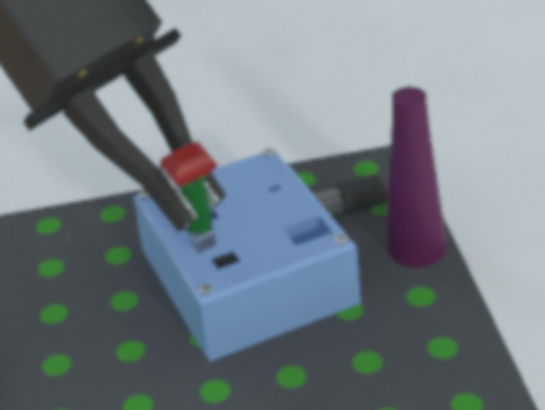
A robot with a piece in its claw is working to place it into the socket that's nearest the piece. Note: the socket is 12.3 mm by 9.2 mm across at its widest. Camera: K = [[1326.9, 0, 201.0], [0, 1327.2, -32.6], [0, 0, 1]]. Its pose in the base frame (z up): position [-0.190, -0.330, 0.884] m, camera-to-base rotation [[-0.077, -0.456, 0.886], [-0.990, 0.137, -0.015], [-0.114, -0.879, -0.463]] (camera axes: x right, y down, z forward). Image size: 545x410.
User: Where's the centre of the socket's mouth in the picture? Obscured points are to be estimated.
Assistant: (225, 260)

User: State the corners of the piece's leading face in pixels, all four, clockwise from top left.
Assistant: (191, 244), (209, 235), (216, 245), (197, 254)

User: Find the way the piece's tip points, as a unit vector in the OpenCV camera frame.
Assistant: [0.13, 0.80, 0.58]

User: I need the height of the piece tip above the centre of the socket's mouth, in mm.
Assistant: 6.5

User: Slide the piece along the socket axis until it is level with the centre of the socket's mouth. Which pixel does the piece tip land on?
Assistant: (205, 255)

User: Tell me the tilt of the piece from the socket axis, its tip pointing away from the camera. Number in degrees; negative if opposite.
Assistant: +8

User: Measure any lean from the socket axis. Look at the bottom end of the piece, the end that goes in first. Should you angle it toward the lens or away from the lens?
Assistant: toward

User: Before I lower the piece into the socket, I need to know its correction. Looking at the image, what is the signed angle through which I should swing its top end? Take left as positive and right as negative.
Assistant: -2°

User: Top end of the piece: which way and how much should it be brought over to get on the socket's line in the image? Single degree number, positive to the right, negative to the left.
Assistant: 2°

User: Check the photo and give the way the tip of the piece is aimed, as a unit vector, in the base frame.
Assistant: [0.14, -0.03, -0.99]

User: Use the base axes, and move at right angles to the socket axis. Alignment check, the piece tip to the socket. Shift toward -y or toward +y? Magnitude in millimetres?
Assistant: 9.6 mm -y

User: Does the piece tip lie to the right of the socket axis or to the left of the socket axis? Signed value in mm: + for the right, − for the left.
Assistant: -9.5

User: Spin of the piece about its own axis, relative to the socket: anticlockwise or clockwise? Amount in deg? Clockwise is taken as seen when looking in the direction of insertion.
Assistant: Can't tell exactly from this view: probably between 20 deg clockwise and 17 deg anticlockwise. A closer look or another angle would help.

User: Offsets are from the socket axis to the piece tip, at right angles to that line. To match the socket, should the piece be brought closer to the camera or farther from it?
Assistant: Closer

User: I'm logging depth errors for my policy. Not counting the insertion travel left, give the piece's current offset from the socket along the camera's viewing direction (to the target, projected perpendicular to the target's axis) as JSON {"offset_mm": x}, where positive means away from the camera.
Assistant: {"offset_mm": 5.9}

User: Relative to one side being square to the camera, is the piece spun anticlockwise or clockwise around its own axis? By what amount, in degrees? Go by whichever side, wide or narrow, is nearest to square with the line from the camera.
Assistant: Unclear from this view: somewhere between 5 deg clockwise and 33 deg anticlockwise. I'd look again from closer, or from another side.

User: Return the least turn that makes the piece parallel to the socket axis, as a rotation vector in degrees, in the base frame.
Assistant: [2, 8, 0]

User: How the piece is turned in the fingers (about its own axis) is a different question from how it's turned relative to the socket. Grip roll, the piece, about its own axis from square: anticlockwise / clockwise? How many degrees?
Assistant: Unclear from this view: somewhere between 18 deg clockwise and 19 deg anticlockwise. I'd look again from closer, or from another side.
